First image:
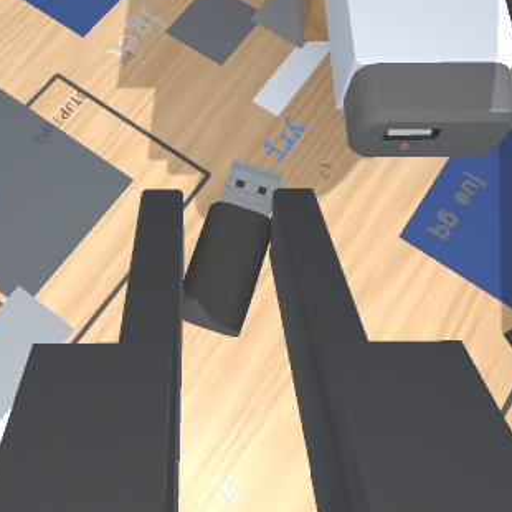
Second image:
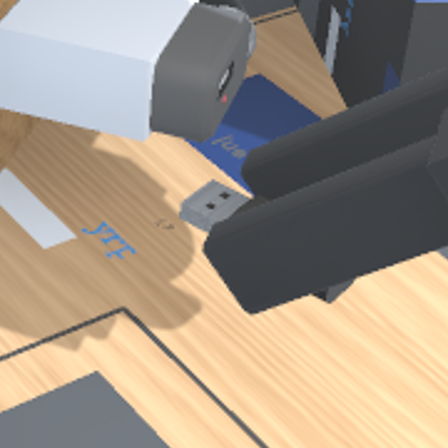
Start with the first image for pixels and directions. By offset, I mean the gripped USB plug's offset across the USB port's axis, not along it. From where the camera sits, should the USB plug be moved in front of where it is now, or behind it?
in front
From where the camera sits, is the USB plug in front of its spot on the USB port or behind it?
behind
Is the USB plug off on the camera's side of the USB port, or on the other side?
the other side
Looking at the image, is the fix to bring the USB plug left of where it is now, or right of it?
The fix is to bring it right.
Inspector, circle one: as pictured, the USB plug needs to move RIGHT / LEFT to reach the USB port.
Right
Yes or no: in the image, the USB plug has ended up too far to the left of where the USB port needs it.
Yes
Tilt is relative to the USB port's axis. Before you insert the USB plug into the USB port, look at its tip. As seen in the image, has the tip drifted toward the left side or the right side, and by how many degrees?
The right side, 19 degrees
